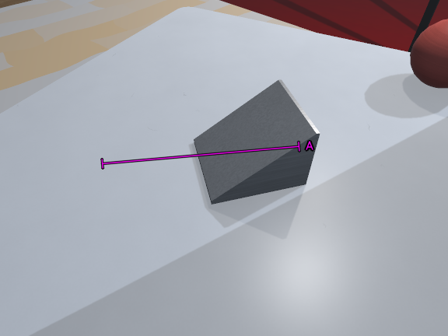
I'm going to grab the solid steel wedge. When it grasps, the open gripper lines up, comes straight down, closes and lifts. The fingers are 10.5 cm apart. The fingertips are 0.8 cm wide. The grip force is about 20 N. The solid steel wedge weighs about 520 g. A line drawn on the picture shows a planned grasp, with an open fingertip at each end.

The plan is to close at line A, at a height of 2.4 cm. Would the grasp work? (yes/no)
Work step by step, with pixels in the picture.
Open fingertips: (102, 163) and (298, 146)
Way in: a finger hits the solid steel wedge at (306, 120).
Answer: no
